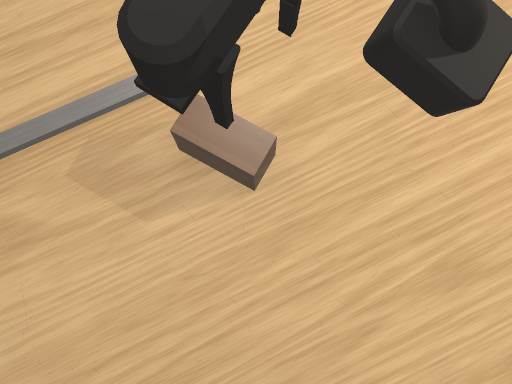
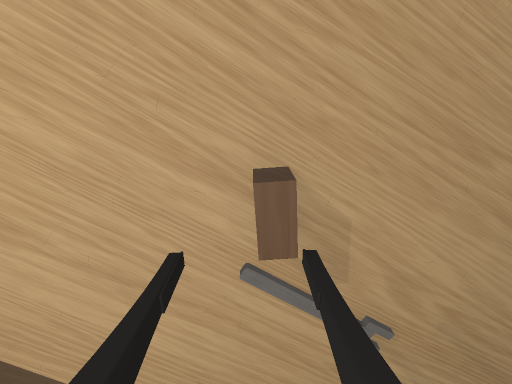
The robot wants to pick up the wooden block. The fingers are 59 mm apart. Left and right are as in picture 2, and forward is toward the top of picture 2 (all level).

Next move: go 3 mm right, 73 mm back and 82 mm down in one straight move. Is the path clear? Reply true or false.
true
